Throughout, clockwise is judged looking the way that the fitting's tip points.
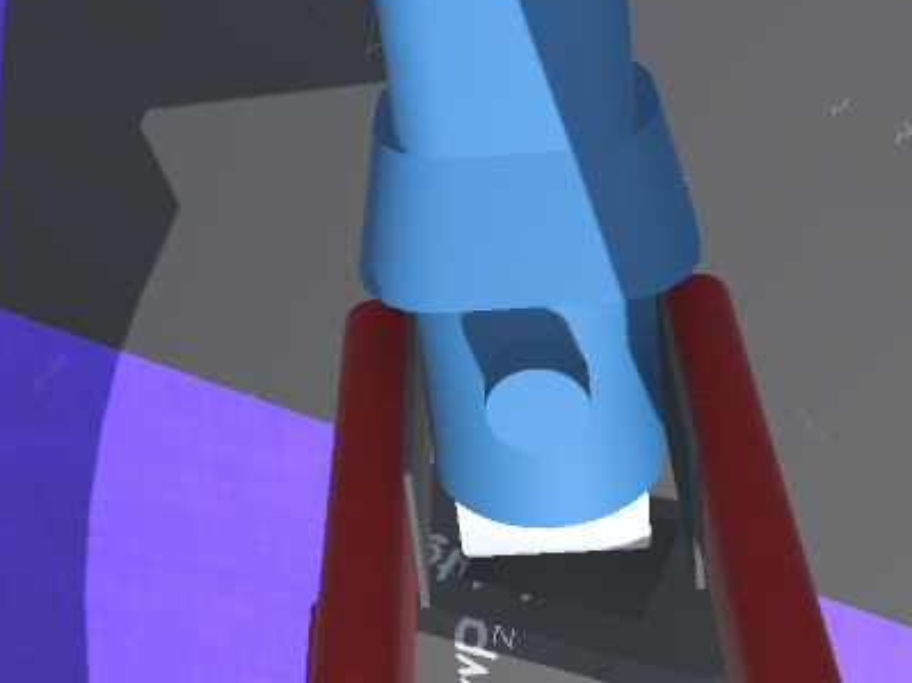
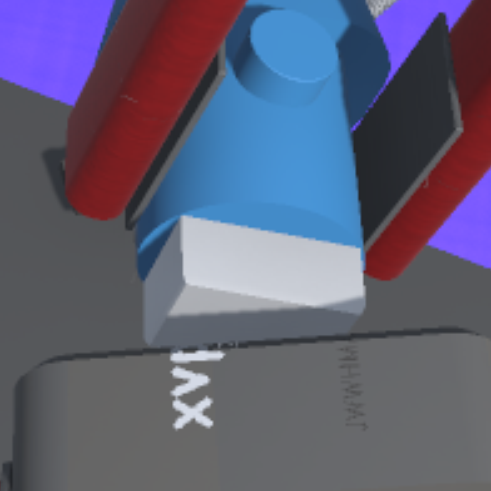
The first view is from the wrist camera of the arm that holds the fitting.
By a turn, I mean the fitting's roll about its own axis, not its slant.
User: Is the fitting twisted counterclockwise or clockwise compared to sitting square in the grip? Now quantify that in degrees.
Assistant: 2° clockwise
